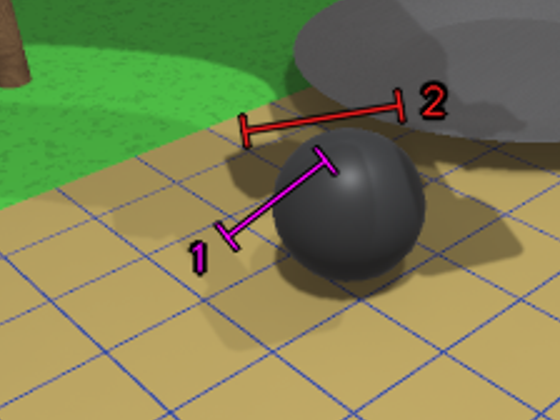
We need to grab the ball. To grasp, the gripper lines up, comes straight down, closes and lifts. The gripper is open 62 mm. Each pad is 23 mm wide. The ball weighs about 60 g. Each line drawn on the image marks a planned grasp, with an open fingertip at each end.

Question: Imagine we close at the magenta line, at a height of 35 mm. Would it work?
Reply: No
